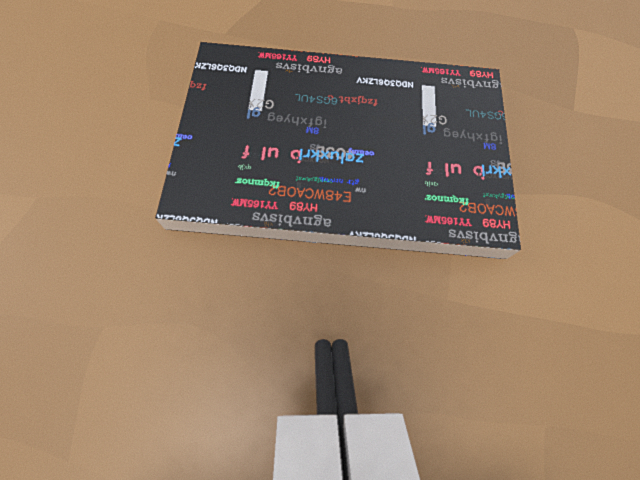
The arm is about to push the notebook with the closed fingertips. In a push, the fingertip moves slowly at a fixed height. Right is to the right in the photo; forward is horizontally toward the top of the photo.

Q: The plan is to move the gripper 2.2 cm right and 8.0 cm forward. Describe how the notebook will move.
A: It slides, and turns counterclockwise by about 15° (seen from above).

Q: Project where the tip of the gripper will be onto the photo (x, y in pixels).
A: (379, 161)

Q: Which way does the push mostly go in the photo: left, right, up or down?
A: up

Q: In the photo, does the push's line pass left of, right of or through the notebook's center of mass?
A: Right of it

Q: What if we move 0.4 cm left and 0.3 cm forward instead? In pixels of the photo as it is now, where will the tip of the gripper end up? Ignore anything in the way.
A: (318, 338)

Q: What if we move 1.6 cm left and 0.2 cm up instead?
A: (287, 346)
